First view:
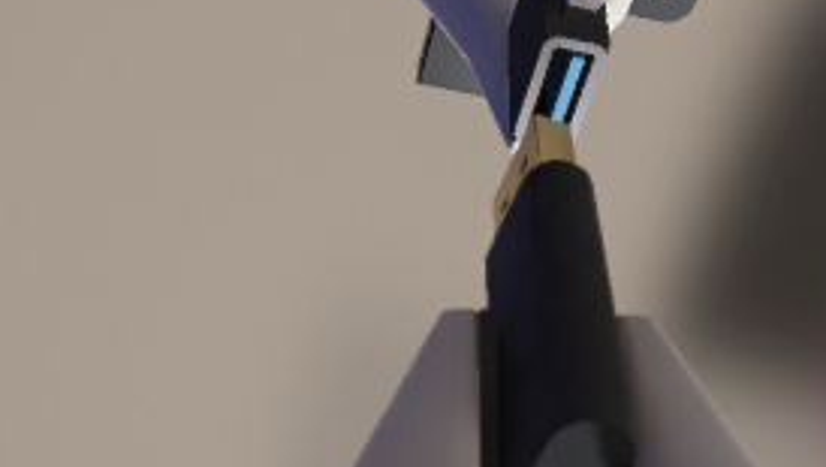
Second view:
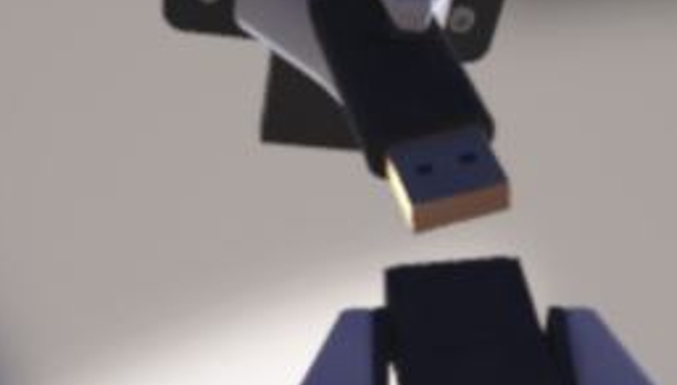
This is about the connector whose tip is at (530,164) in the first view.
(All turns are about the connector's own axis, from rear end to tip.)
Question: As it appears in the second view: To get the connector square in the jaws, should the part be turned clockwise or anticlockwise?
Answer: clockwise
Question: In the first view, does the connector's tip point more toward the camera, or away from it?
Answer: away
